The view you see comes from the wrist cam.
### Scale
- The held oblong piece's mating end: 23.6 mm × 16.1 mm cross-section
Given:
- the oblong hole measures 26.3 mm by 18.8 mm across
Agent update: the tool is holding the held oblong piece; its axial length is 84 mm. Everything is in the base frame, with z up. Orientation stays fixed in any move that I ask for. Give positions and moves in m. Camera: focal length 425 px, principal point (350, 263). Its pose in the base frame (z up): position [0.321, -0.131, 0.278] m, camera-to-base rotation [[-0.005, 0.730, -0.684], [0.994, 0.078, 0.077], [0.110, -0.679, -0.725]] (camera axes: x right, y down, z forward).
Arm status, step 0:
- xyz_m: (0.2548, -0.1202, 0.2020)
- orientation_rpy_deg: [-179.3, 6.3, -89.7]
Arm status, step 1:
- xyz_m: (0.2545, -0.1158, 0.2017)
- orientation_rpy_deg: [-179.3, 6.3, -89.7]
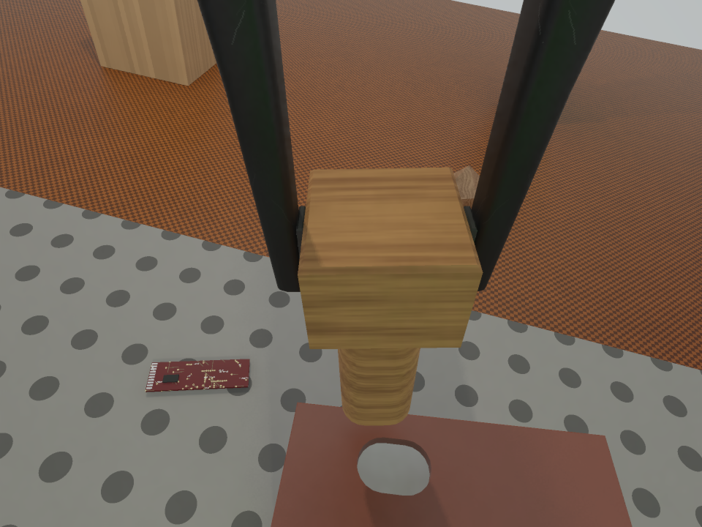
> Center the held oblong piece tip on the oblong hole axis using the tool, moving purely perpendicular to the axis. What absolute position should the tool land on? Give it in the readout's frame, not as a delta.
(0.2687, -0.1092, 0.2026)
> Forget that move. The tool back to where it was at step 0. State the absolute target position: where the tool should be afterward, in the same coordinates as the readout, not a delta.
(0.2548, -0.1202, 0.2020)
